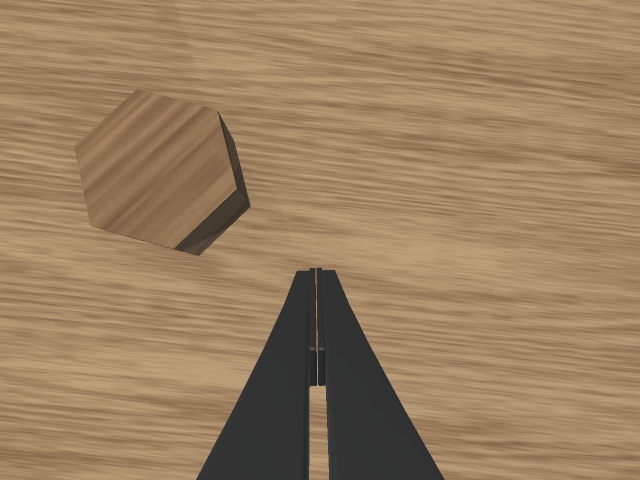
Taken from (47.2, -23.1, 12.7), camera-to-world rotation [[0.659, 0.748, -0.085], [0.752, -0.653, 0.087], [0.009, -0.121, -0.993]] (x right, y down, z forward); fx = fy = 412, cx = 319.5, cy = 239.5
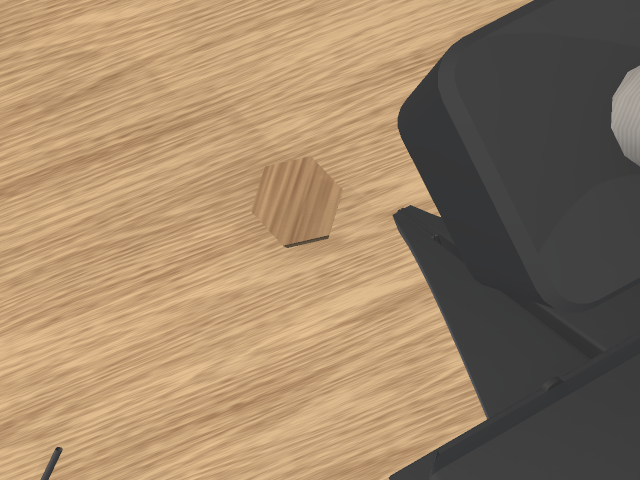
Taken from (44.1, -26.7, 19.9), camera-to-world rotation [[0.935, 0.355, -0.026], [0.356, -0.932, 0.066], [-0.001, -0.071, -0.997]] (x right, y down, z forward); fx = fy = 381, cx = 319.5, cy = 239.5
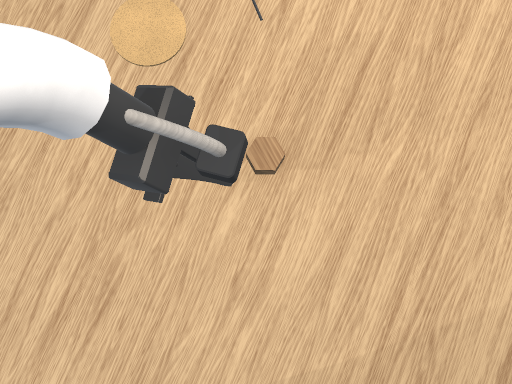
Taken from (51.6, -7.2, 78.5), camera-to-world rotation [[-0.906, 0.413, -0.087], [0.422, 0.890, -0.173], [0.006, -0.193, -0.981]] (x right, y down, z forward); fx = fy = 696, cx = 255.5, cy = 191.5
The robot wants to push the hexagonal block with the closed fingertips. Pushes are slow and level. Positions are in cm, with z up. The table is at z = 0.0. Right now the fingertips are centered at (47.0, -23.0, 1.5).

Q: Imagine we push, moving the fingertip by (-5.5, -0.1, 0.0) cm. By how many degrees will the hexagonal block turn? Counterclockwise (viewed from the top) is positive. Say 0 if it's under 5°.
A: 41

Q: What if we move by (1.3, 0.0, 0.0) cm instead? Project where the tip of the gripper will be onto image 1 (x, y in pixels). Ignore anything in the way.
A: (347, 319)

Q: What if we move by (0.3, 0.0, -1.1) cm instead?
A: (323, 292)

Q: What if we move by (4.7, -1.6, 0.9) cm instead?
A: (397, 479)

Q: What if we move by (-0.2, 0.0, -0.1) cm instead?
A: (312, 277)
